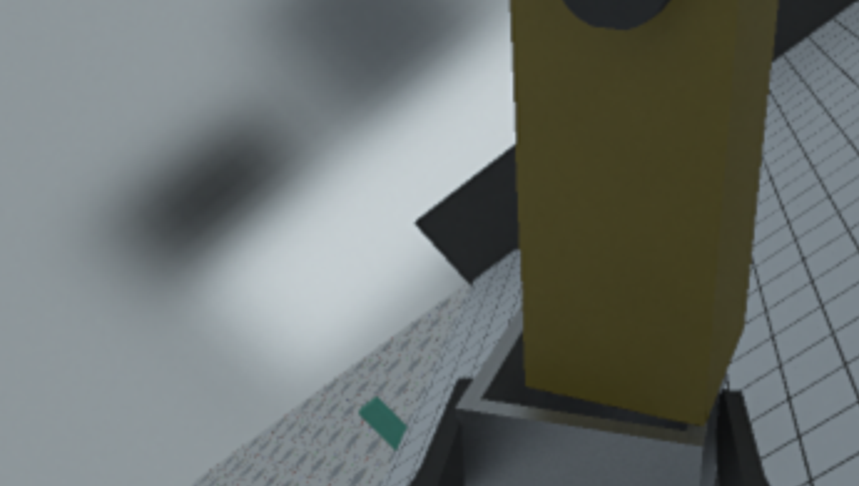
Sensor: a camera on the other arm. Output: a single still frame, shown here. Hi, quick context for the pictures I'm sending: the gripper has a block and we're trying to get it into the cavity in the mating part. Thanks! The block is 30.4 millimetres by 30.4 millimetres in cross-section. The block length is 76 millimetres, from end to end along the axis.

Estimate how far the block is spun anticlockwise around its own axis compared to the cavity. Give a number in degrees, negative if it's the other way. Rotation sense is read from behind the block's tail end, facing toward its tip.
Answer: -6

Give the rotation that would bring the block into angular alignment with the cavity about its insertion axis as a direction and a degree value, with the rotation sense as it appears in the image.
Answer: anticlockwise 6 deg

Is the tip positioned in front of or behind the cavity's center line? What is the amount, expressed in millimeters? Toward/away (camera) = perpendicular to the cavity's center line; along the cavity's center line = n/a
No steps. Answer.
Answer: in front, 1 mm
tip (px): (641, 360)
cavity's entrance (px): (606, 356)
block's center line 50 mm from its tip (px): (651, 80)
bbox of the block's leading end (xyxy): [533, 306, 737, 426]
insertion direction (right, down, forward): [-0.02, 0.88, 0.48]
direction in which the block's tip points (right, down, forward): [-0.02, 0.88, 0.48]
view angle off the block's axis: 56°

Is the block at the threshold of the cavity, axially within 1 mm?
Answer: yes
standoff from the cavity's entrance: 0 mm
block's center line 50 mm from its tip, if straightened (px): (651, 80)
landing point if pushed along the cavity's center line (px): (641, 360)
